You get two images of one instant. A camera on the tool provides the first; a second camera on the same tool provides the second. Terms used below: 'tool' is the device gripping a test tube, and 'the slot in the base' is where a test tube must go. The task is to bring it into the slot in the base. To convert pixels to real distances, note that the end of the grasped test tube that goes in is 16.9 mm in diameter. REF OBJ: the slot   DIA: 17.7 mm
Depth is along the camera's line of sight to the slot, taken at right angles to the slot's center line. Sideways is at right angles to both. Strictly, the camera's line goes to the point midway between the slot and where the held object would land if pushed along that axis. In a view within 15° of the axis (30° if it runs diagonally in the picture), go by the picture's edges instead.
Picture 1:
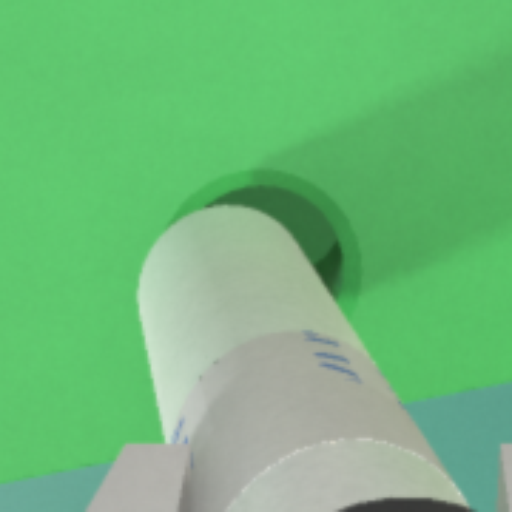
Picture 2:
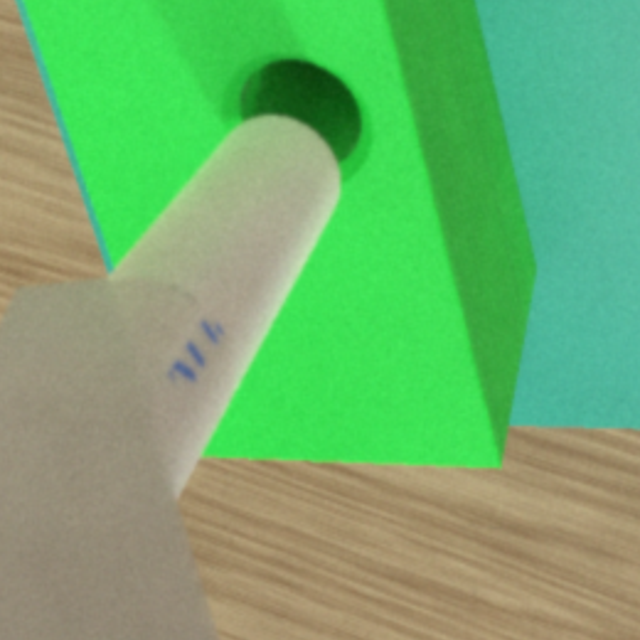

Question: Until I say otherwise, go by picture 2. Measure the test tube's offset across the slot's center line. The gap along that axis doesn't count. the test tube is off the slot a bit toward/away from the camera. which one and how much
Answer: away, 2.8 mm
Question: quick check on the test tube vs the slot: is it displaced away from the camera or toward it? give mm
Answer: away from the camera, 2.8 mm
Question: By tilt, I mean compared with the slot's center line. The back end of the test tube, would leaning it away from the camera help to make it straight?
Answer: Yes
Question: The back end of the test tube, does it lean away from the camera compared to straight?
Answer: No
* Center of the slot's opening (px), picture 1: (258, 273)
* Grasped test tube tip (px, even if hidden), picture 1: (223, 288)
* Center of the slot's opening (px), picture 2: (295, 122)
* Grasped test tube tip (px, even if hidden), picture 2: (279, 173)
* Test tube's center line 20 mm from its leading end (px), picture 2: (236, 236)
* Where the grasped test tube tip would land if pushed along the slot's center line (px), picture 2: (296, 142)
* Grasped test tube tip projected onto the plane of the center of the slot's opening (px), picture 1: (229, 271)
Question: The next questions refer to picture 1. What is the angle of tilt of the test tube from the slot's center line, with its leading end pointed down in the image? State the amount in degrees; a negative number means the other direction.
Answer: -2
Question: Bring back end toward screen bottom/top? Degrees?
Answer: Toward screen top, 2°
